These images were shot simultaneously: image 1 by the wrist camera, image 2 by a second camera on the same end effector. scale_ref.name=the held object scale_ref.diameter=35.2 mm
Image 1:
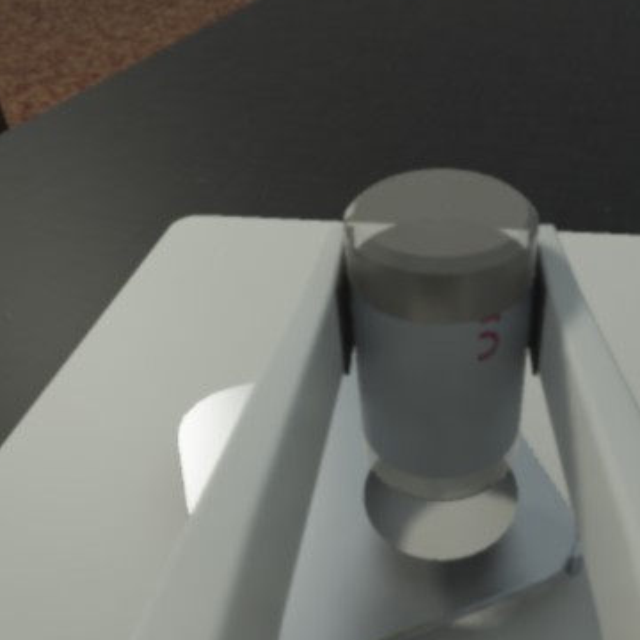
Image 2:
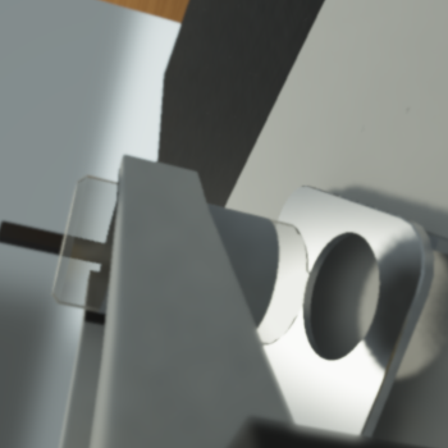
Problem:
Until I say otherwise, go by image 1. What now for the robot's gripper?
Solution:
It's lined up and straight, so slide it straight in.
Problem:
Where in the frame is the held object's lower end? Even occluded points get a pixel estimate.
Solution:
(440, 443)
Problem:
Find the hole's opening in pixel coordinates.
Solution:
(440, 489)
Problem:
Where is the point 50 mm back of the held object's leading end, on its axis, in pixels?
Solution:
(441, 264)
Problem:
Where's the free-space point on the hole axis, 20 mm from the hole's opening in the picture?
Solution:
(440, 434)
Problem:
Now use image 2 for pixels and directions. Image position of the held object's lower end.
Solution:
(280, 284)
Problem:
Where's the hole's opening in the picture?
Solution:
(336, 295)
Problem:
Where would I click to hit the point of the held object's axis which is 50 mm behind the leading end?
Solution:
(109, 247)
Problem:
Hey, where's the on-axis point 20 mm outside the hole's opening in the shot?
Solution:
(272, 281)
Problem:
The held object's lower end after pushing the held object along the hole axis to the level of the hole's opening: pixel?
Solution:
(337, 297)
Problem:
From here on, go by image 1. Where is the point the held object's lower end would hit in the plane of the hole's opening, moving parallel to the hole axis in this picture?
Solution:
(440, 492)
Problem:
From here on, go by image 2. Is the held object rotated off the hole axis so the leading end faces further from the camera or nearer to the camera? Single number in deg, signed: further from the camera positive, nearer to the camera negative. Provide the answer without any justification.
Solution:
0
